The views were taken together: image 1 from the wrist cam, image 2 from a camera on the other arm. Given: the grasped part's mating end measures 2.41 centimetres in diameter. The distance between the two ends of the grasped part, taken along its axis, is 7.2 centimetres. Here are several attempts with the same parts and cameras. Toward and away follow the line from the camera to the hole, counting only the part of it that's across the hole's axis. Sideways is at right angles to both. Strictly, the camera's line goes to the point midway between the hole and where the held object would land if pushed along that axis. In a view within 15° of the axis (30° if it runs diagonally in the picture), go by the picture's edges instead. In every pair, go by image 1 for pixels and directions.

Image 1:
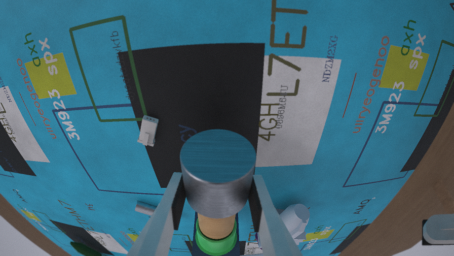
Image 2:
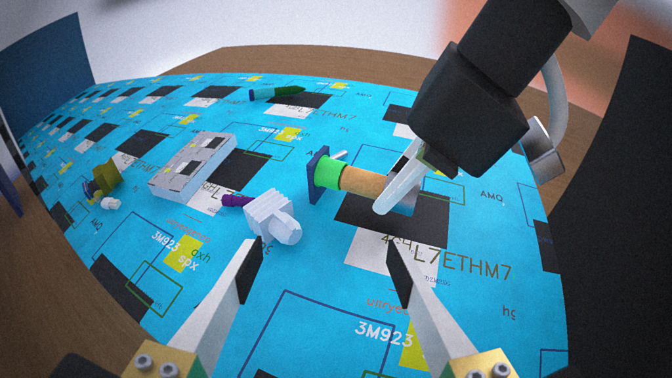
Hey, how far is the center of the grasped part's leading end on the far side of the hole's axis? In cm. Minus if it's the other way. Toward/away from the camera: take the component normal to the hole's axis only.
0.00

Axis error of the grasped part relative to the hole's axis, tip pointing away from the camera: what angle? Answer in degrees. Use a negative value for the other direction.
0
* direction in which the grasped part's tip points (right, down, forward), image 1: [-0.05, 0.78, 0.63]

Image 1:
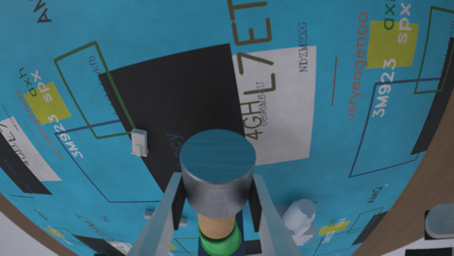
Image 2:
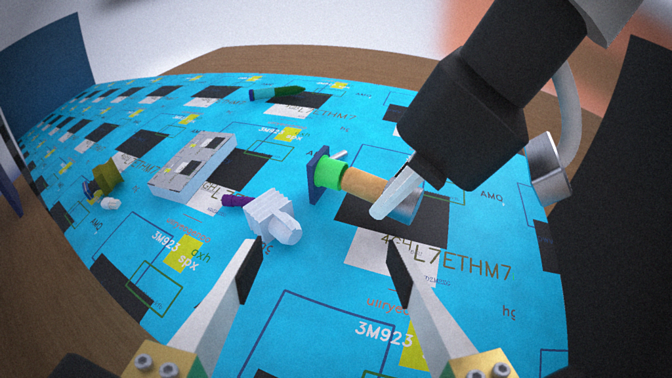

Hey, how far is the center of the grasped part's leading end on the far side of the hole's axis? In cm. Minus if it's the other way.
0.02
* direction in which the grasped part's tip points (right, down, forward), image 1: [-0.05, 0.78, 0.63]

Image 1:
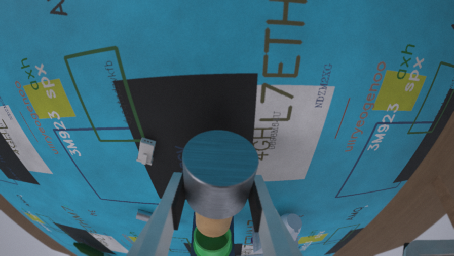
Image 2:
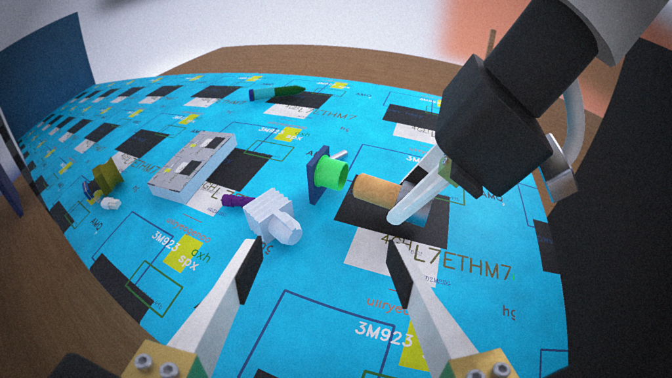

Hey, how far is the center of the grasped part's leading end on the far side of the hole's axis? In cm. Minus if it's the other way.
0.41
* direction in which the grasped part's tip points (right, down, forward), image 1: [-0.10, 0.75, 0.65]

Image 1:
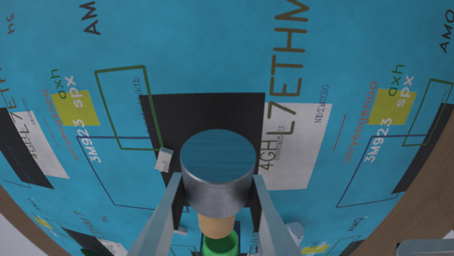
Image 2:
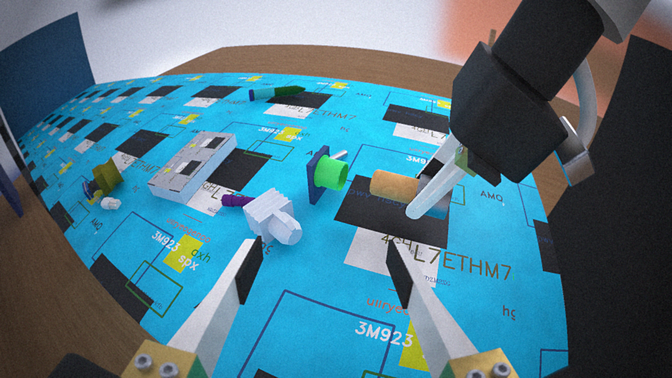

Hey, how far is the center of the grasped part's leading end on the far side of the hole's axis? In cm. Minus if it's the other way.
-0.16

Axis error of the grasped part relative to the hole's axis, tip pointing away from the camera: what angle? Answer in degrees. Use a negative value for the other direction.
3
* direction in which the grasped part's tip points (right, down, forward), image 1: [-0.05, 0.78, 0.63]

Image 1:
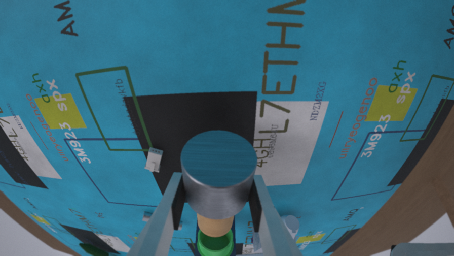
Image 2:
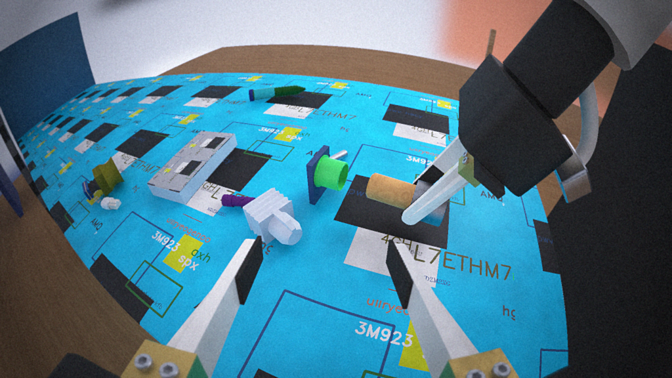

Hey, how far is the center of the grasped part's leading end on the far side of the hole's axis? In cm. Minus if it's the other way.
0.03

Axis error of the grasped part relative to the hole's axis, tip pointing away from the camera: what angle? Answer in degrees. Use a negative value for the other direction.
0
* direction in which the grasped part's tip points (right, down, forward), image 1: [-0.07, 0.75, 0.66]

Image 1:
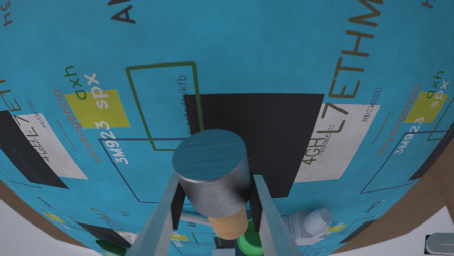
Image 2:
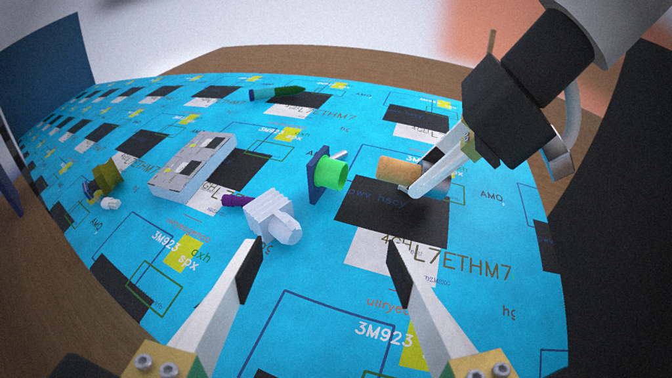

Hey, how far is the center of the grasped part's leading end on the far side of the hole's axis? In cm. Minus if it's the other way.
-1.22

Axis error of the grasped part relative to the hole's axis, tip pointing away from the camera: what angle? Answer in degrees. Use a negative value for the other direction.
-2
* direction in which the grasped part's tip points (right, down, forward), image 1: [0.16, 0.78, 0.60]
